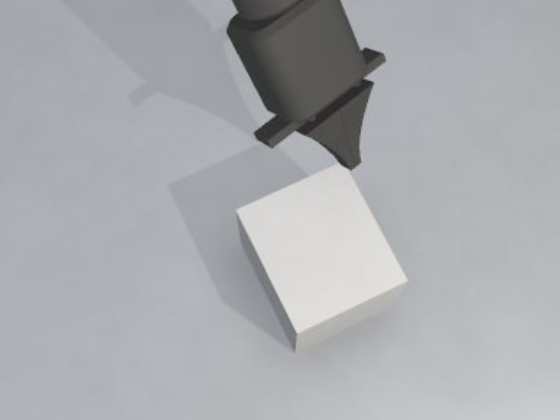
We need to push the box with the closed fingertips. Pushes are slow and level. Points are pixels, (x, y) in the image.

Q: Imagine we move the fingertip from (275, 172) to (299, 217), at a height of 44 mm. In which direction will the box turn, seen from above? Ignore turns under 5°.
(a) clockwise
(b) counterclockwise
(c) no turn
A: c
